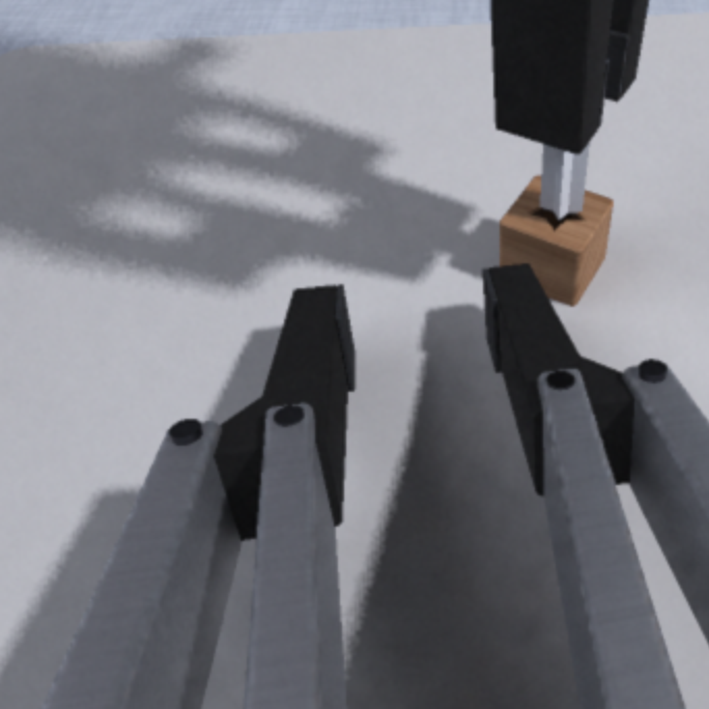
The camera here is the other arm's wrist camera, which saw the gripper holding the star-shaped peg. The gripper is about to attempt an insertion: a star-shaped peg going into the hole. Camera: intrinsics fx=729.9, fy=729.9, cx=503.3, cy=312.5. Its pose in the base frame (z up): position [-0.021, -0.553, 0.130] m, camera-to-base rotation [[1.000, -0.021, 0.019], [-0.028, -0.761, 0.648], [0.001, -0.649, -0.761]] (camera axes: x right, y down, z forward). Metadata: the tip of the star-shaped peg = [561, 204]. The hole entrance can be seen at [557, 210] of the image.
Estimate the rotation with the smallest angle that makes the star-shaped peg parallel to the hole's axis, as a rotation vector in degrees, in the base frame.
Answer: [0, 0, 0]
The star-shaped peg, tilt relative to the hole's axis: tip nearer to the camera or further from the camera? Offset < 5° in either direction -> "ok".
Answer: ok
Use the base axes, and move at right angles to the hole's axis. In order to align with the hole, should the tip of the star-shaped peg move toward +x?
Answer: no
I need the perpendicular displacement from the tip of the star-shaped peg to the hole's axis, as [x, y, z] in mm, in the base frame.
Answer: [-0.8, 0.4, 0.0]
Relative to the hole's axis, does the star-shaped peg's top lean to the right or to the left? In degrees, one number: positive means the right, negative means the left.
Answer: 0
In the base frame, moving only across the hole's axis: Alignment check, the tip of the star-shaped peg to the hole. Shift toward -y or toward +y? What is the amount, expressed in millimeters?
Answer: +y, 0.4 mm
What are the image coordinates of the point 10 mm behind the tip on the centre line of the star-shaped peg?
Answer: [564, 169]
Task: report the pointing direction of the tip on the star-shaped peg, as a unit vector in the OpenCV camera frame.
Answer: [0.00, 0.65, 0.76]
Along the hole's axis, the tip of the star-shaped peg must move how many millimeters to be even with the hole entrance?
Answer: 2.0 mm
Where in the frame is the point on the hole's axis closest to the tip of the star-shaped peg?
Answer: [558, 203]
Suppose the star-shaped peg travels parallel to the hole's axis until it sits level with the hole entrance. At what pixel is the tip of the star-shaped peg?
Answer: [561, 211]
